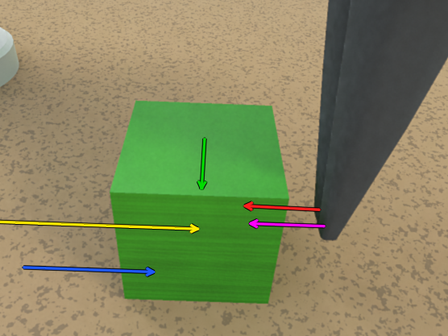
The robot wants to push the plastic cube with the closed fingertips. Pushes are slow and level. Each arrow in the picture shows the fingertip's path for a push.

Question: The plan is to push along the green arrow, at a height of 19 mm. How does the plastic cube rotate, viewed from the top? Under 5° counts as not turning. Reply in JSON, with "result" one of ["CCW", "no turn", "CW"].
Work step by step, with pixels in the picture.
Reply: The push goes from (204, 139) to (201, 188).
In the picture, it goes mostly down.
The center of mass is at (200, 199). Projected to the push's height, it's at (199, 213).
The push's line passes through the center of mass.
Pushing down, through the center of mass, slides it with almost no turn.
Answer: {"result": "no turn"}
